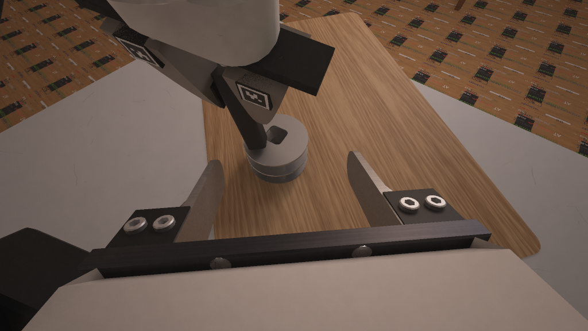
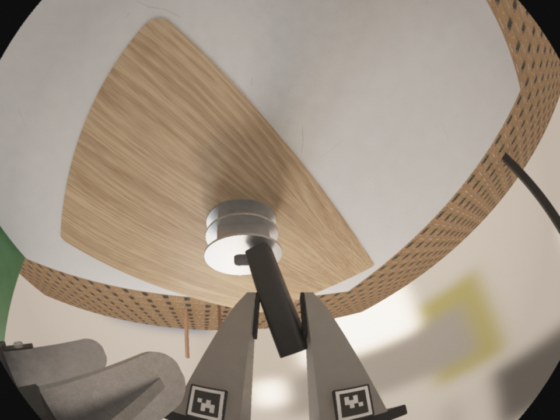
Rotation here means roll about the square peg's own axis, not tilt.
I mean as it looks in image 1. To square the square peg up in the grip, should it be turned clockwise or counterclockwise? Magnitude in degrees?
Clockwise, 19 degrees
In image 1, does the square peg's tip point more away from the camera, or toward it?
Away
